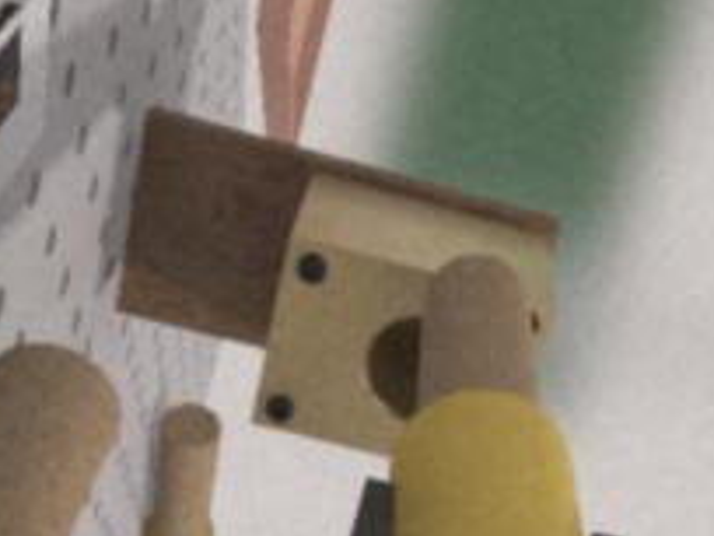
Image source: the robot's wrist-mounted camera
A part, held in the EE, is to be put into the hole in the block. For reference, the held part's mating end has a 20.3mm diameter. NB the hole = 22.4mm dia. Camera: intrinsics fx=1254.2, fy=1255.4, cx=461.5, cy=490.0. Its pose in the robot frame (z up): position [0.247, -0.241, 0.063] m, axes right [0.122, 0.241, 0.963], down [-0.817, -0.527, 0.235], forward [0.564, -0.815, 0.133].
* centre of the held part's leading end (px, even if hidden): (476, 302)
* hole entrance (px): (419, 370)
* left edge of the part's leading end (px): (430, 300)
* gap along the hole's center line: 8.1 mm
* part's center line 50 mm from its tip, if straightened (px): (478, 418)
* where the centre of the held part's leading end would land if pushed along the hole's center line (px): (476, 287)

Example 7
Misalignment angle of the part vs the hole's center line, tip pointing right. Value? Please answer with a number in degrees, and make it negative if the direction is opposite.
0

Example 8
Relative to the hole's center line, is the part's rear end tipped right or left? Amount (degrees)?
0 degrees

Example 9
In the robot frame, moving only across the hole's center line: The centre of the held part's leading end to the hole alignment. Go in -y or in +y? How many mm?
-y, 18.4 mm

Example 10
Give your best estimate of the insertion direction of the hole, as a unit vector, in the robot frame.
[0.90, -0.44, 0.00]

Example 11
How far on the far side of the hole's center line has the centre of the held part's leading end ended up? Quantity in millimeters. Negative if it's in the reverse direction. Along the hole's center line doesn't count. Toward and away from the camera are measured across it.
-18.5

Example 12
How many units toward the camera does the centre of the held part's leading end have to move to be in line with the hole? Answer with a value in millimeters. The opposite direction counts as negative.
-18.5

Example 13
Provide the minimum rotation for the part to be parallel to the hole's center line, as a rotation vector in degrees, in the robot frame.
[0, 0, 0]
